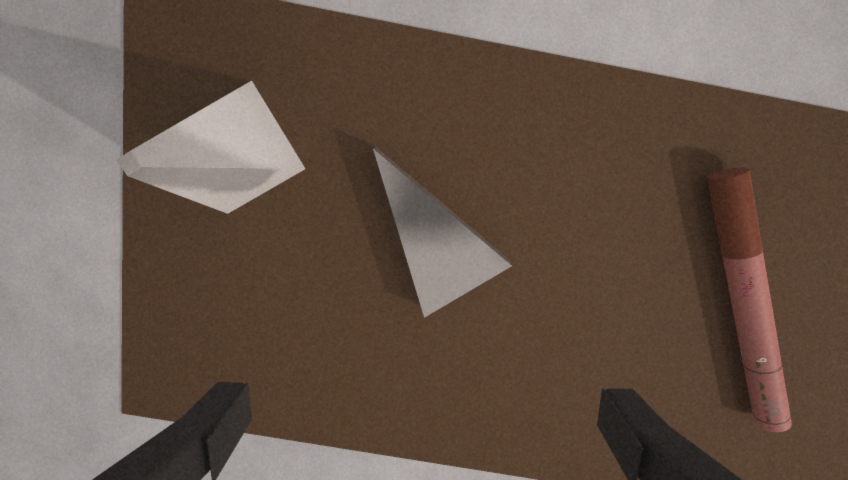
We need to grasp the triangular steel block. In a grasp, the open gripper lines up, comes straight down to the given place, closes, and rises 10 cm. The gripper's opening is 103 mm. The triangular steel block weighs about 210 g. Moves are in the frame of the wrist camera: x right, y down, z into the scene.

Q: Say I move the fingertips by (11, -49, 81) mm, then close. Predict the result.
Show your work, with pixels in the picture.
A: Open fingertips: (340, 237) and (553, 240)
Their height above the table: 8 mm
Way in: clear.
The fingers overlap it by 6 mm from their tips.
Width at the pads: 46 mm
Once gripped, the pads press on it about 15° from head-on.
Weight: about 210 g
Center of mass: (437, 243), 3 mm horizontally from the middle of where it's gripped
The pads can hold that.
Answer: It's held firmly, and lifts cleanly.

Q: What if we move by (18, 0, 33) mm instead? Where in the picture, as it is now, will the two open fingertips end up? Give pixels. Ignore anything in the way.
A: (333, 368) and (610, 372)

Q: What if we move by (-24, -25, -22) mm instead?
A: (118, 330) and (536, 336)

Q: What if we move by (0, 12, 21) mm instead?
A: (274, 413) and (574, 418)

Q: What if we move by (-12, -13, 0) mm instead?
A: (210, 358) and (558, 363)

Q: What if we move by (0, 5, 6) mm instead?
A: (258, 409) and (591, 414)

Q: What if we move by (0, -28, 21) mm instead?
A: (274, 297) and (574, 301)
